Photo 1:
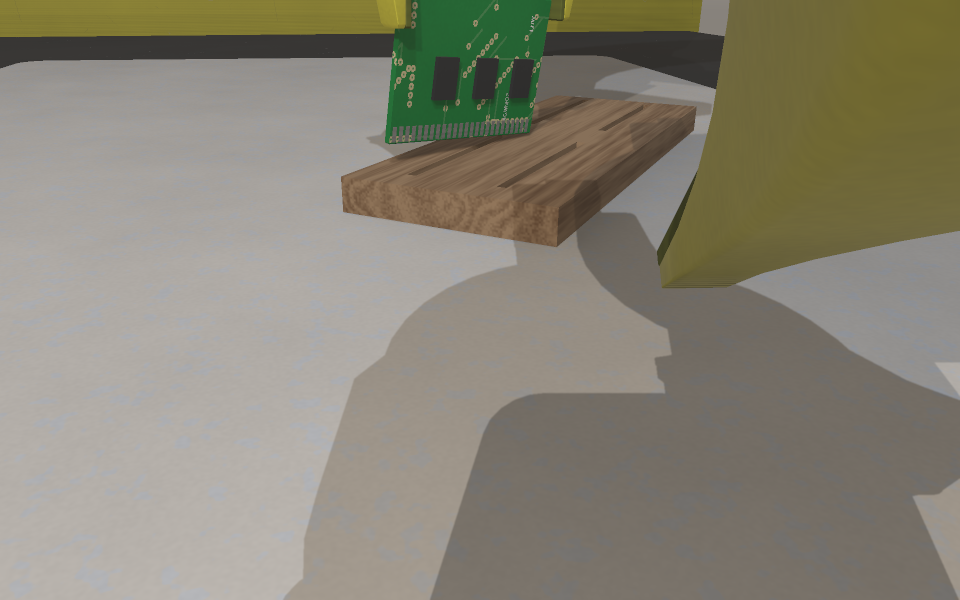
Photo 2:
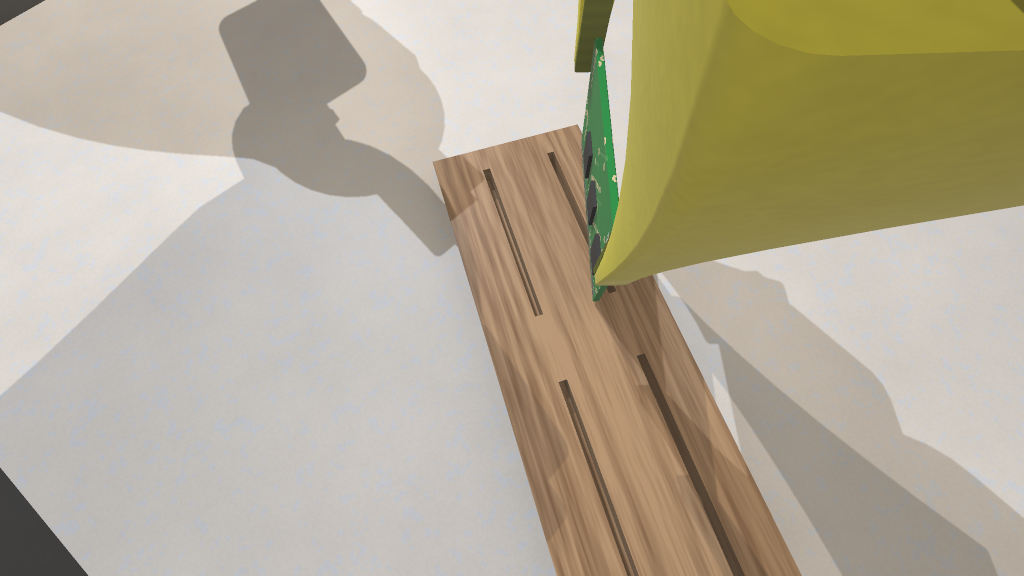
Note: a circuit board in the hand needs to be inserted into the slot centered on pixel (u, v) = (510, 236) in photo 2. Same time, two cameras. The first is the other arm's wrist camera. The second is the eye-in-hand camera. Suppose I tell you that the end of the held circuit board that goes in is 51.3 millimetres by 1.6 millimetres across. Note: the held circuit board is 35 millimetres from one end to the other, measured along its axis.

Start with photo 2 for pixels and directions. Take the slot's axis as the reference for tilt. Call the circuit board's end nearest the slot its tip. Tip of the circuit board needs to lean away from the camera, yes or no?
No

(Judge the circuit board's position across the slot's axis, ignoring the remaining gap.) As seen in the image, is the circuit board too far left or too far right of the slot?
Too far right

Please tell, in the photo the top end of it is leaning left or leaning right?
left

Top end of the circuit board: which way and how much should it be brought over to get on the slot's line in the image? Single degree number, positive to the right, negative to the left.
5°

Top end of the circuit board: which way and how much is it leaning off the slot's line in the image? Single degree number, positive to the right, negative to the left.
-5°

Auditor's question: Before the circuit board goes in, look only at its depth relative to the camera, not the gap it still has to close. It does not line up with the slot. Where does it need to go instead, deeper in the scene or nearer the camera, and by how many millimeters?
Nearer the camera, 9.0 mm

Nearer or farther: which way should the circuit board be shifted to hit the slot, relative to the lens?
Nearer

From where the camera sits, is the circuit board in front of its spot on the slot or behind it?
behind

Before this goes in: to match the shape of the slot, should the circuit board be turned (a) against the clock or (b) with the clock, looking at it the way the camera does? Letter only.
a

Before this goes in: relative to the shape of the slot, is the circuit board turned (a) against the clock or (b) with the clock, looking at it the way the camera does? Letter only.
b

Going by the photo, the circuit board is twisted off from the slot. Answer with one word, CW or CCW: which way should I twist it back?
CCW
